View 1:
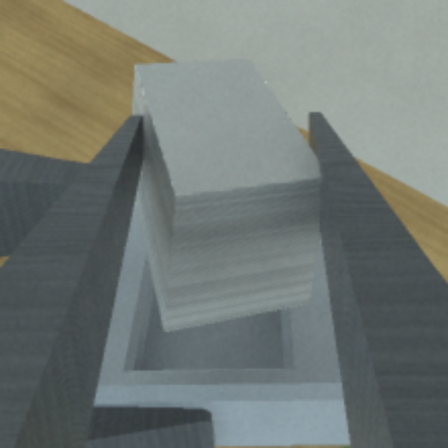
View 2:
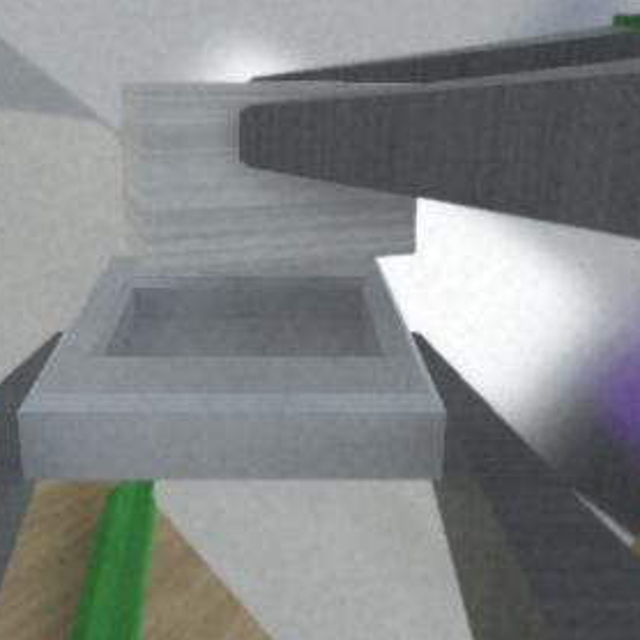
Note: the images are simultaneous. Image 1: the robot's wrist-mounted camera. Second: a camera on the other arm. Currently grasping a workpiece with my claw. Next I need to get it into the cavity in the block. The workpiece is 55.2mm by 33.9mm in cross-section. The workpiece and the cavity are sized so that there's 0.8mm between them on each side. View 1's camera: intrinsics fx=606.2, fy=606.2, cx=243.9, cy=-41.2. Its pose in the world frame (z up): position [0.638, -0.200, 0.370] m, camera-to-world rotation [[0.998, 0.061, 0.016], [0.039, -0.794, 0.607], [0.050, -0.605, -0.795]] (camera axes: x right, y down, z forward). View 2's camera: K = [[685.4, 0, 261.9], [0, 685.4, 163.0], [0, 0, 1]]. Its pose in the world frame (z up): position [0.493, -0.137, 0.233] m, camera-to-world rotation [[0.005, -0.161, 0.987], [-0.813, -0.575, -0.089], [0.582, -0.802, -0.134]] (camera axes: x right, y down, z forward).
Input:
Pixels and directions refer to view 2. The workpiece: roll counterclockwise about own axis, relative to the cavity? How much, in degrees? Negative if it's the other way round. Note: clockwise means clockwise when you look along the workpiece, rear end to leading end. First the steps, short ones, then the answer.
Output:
Across its leading end, its midline runs from (133,255) to (377,237)
Matched to the cavity, that would run from (134,245) to (390,246)
So it's rolled about 18° counterclockwise
Final answer: 18

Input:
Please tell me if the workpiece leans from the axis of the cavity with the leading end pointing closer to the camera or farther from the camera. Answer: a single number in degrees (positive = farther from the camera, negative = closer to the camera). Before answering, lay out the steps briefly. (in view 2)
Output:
If it were straight, the workpiece would be seen about 70° from end-on
It's seen about 76° from end-on
Its rear end leans 76 - 70 = 6° farther from the camera, so its leading end points closer to the camera
Final answer: -6

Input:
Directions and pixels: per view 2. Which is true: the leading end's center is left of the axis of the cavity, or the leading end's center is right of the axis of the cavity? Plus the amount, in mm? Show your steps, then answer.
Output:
Leading end at (262,245), cavity at (245,311)
Gap along the axis ≈ 16.0 mm
Pushed straight in, it lands at (262,314)
Its miss has a component of 16.5 px right
Scale that way ≈ 4.51 px/mm
Offset = 16.5 / 4.51 = 3.7 mm
Final answer: 3.7 mm right

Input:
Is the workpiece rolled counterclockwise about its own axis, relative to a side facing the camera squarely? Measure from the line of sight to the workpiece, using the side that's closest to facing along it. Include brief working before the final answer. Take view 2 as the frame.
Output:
Across its leading end, its midline runs from (133,255) to (377,237)
Square to the camera, that would run from (134,245) to (390,246)
So it's rolled about 18° counterclockwise
Final answer: yes

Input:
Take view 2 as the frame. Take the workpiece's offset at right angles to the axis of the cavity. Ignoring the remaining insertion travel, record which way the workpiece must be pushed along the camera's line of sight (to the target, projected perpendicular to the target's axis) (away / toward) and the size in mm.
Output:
Away, 1.3 mm

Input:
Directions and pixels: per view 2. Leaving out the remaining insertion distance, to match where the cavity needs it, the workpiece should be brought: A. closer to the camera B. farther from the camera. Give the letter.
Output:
B

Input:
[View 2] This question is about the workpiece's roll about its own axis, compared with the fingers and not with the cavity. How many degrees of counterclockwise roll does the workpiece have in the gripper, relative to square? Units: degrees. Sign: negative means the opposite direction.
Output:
18
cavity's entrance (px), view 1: (214,267)
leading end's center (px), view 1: (207,229)
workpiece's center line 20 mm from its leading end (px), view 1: (214,165)
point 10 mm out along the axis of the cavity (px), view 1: (213,238)
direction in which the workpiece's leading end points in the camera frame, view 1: [-0.11, 0.95, 0.30]
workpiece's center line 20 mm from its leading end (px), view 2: (262,153)
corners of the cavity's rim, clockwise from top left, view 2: (133,279), (361,279), (387,351), (100,351)
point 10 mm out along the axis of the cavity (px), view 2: (245,269)
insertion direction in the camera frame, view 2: [0.00, 0.97, 0.23]
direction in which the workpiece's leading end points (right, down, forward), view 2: [0.00, 0.99, 0.12]
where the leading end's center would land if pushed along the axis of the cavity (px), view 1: (209,278)
